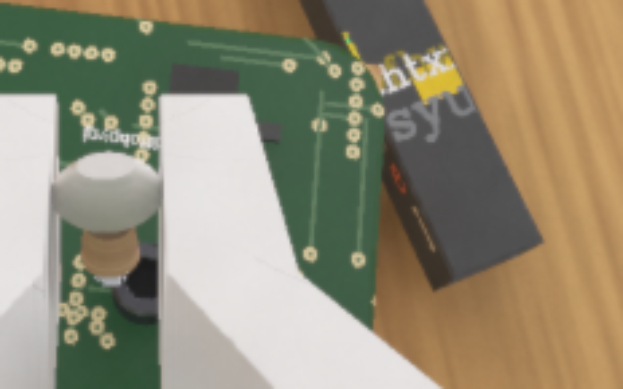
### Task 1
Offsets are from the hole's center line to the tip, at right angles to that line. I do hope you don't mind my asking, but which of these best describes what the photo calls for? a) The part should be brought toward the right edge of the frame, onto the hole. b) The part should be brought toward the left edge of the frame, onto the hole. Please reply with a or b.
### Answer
a
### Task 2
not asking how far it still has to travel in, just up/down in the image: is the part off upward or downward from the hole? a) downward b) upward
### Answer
b
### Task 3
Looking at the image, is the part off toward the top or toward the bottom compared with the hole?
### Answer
It's off toward the top of the image.
